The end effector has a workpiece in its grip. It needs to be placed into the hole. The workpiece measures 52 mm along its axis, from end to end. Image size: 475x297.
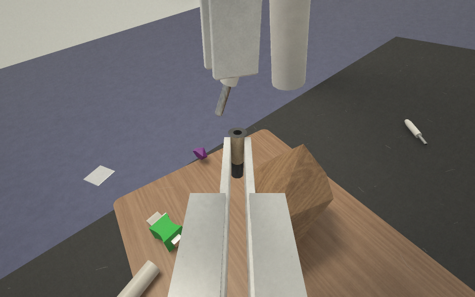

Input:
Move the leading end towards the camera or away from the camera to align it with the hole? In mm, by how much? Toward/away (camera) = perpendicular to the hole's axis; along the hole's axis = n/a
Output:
Towards, 3 mm
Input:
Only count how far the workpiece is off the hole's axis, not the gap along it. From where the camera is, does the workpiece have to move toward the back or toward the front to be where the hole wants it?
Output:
front
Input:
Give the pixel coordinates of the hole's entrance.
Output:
(237, 132)
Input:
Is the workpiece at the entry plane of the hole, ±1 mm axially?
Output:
No
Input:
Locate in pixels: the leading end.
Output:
(218, 114)
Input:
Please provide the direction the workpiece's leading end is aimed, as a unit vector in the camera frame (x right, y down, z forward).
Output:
[-0.30, 0.75, 0.59]
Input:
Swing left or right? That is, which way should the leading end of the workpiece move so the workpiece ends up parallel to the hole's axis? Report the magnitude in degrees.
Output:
Right, 17°
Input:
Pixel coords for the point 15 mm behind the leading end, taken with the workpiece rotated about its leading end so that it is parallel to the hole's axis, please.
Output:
(217, 86)
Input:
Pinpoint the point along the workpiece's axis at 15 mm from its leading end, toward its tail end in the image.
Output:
(226, 88)
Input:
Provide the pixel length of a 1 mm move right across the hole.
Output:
1.9
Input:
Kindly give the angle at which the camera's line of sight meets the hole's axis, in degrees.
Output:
56°
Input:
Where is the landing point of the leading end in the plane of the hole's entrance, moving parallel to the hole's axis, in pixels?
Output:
(218, 129)
